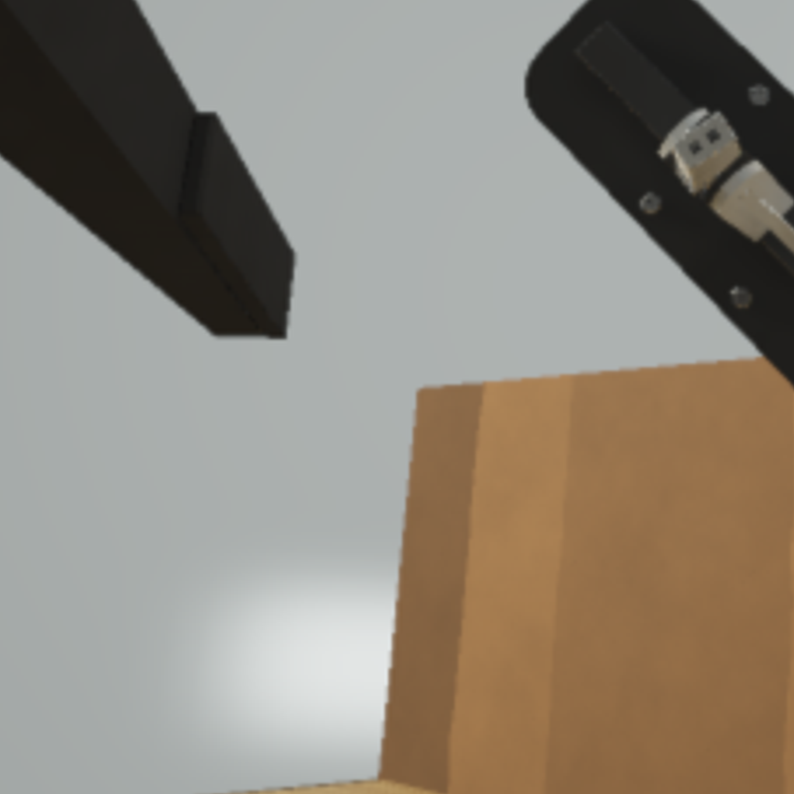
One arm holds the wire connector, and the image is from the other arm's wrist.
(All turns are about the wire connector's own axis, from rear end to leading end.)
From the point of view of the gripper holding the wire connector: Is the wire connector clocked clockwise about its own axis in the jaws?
no
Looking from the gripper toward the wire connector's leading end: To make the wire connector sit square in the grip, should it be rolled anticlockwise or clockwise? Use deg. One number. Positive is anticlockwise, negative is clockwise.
-10
